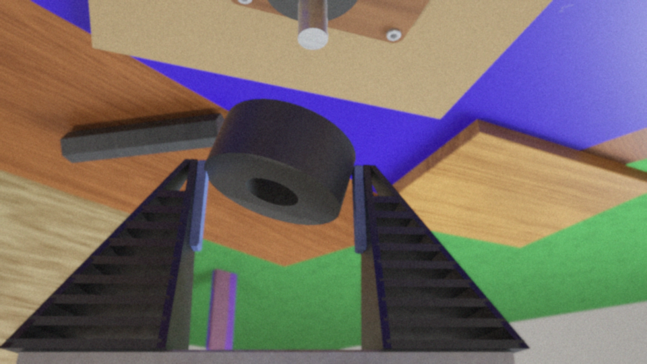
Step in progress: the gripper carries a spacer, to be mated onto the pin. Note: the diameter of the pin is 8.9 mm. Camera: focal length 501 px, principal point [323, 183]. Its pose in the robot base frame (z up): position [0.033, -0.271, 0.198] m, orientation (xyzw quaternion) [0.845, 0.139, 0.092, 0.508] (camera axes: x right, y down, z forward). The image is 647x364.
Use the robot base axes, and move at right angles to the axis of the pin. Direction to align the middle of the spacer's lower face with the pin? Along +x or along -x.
+x
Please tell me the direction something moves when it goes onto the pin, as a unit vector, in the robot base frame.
[0.00, 0.00, -1.00]
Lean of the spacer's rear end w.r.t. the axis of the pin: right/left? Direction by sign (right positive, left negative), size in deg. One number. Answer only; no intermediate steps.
-16.9
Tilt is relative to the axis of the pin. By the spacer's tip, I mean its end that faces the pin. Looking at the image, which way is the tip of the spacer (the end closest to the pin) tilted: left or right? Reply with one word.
right
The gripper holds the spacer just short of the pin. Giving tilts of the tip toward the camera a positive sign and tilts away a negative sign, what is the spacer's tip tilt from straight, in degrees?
+1.5°
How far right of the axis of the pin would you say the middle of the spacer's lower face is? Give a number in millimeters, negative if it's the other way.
-5.6
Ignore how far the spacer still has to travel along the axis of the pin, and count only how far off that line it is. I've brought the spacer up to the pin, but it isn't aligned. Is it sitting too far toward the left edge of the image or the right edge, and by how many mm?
The left edge, 5.6 mm
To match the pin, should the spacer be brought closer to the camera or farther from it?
Farther
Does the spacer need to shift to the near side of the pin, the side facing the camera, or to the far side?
far
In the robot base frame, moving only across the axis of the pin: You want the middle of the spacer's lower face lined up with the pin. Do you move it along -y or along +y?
-y
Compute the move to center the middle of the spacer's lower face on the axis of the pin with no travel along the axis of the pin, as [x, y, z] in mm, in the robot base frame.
[8.3, -8.0, 0.0]
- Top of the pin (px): [312, 39]
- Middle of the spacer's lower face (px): [290, 141]
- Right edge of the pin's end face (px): [327, 39]
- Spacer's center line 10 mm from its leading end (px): [277, 176]
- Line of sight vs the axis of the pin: 46.2°
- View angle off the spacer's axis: 60.9°
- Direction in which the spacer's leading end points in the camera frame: [0.28, -0.86, 0.44]
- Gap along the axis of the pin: 42.3 mm
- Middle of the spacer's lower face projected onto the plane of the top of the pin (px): [293, 12]
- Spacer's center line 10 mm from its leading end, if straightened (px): [290, 177]
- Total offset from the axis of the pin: 11.6 mm
